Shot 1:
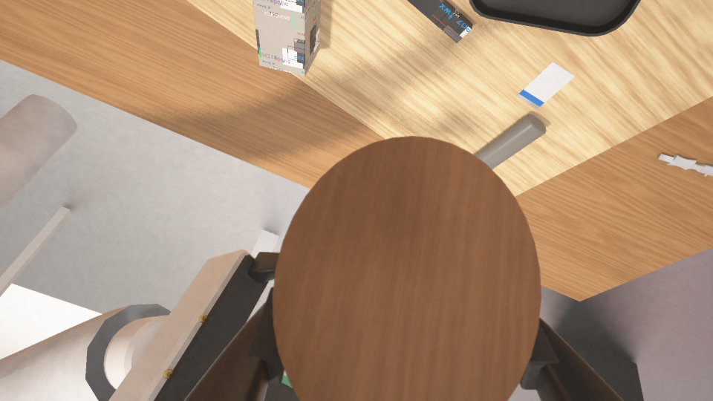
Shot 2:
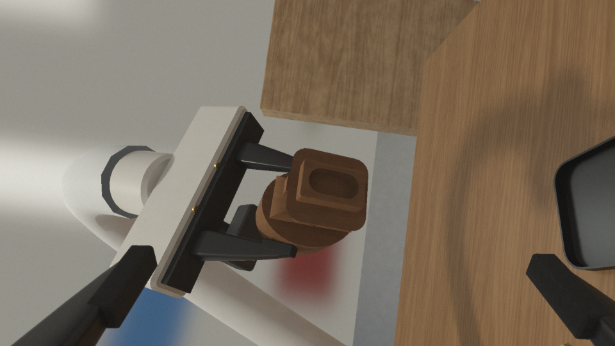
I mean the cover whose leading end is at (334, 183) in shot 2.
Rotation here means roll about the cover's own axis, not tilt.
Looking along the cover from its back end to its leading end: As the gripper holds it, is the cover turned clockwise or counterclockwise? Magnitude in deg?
Clockwise, 12°
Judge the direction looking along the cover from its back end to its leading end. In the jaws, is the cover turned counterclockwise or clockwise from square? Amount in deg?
Clockwise, 12°
